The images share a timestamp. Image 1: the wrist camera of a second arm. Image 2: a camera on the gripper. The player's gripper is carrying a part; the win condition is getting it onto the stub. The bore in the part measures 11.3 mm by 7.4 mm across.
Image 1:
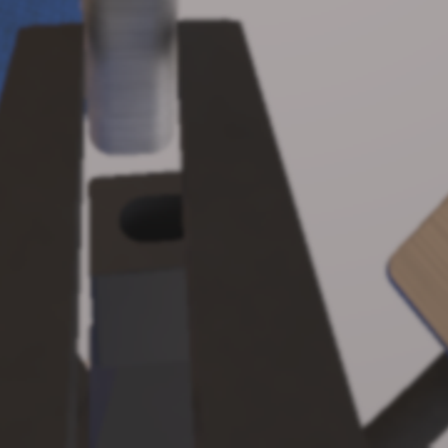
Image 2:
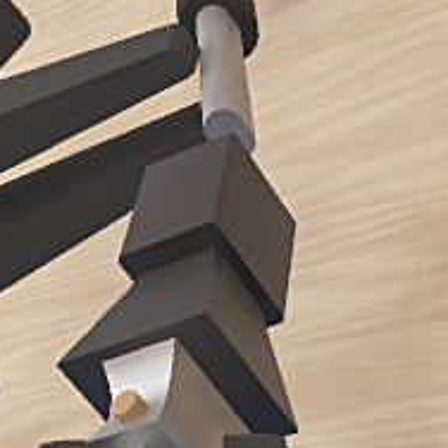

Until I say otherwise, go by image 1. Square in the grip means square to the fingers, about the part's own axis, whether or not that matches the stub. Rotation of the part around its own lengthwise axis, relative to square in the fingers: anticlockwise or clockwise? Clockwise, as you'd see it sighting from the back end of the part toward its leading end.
anticlockwise
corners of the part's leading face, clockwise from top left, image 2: (143, 166), (234, 129), (299, 225), (211, 258)
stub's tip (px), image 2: (229, 135)
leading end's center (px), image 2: (222, 196)
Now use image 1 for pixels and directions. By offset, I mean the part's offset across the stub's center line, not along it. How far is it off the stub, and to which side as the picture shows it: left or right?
3.7 mm to the right
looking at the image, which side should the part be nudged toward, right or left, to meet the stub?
left
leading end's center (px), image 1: (160, 217)
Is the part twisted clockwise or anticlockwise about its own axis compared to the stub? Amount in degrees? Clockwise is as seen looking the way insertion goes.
2° clockwise
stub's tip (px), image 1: (131, 129)
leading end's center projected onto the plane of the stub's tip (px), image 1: (162, 131)
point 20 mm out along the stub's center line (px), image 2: (236, 201)
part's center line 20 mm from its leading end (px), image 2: (202, 289)
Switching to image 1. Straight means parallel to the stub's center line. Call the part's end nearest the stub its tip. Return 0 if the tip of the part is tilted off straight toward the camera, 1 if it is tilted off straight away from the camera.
1
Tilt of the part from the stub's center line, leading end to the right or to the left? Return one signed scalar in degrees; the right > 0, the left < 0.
-1
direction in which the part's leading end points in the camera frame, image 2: [0.10, -0.57, 0.82]
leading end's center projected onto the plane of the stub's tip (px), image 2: (215, 120)
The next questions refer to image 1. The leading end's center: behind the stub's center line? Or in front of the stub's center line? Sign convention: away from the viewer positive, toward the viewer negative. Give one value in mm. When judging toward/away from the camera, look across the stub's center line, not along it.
-0.4
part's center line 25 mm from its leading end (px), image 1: (161, 330)
